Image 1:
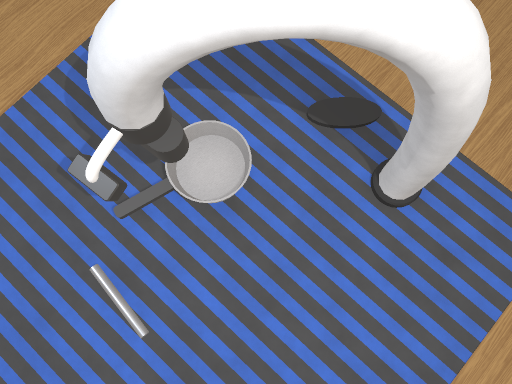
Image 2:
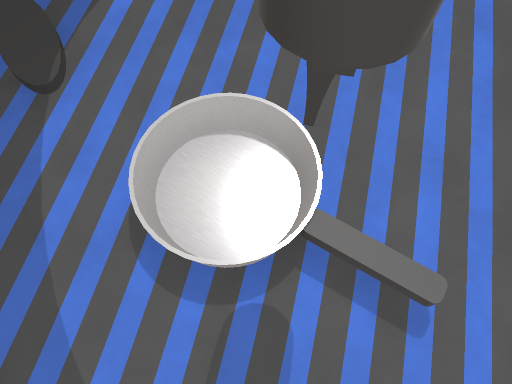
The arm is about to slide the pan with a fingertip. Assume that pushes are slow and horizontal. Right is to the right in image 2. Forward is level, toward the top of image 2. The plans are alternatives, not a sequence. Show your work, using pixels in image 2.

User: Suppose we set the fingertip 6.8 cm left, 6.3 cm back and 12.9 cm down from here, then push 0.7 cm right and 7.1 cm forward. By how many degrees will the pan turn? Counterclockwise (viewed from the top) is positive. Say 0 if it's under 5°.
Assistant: Center of mass: (235, 190)
Path: (198, 290) to (212, 202)
Looking along the push, its line passes 1.5 cm left of the center of mass.
Pushing on the left turns it clockwise.
Answer: -9

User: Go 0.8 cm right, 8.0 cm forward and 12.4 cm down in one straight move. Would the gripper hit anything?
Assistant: Path of the gripper's tip: (309, 116) to (294, 123)
Height above the table: 15.7 cm to 3.3 cm
After 13.6 cm, a finger hits the pan at (294, 117).
Answer: Yes
